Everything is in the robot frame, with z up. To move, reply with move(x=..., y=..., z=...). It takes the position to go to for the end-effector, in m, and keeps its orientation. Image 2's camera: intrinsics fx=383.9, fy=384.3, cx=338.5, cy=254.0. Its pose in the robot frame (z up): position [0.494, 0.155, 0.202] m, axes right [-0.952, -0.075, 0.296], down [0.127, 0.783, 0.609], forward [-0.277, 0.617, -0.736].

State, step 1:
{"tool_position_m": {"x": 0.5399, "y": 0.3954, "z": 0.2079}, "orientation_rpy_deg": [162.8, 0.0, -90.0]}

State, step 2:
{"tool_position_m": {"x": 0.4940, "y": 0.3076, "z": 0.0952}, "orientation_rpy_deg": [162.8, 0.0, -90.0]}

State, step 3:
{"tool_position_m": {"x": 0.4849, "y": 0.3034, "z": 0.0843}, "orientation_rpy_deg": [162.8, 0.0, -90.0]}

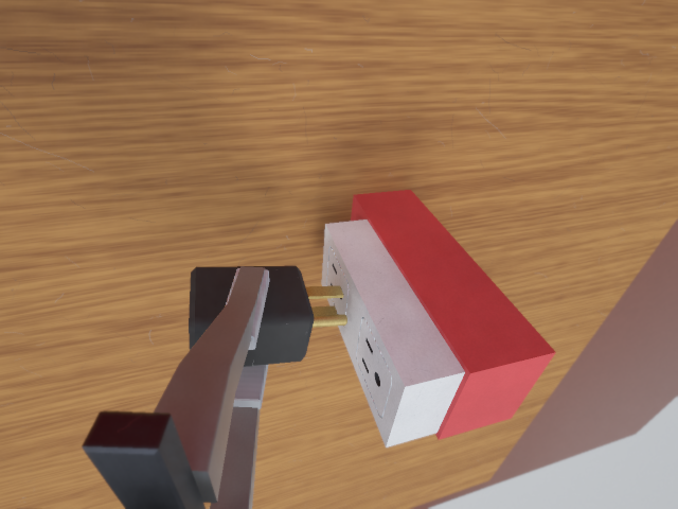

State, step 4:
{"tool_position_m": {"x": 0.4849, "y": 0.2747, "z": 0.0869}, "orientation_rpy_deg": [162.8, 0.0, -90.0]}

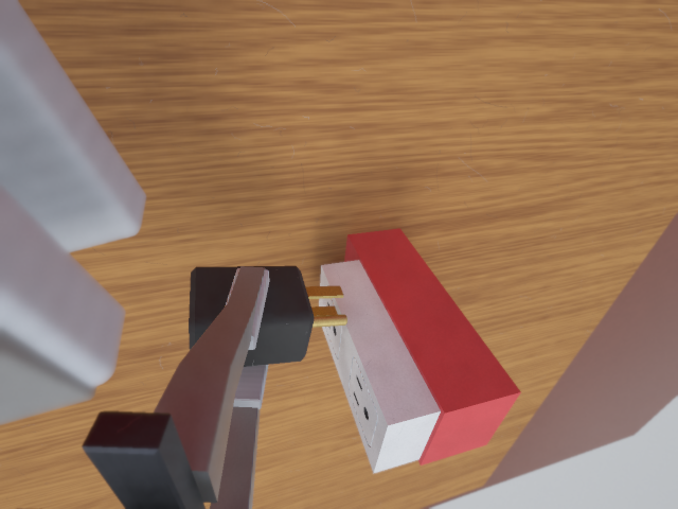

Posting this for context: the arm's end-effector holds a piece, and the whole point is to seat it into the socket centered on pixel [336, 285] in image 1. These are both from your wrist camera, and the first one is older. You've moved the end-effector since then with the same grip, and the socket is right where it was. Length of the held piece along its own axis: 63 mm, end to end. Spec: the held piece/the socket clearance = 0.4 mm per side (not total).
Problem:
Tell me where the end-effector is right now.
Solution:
{"x": 0.4849, "y": 0.2747, "z": 0.0869}
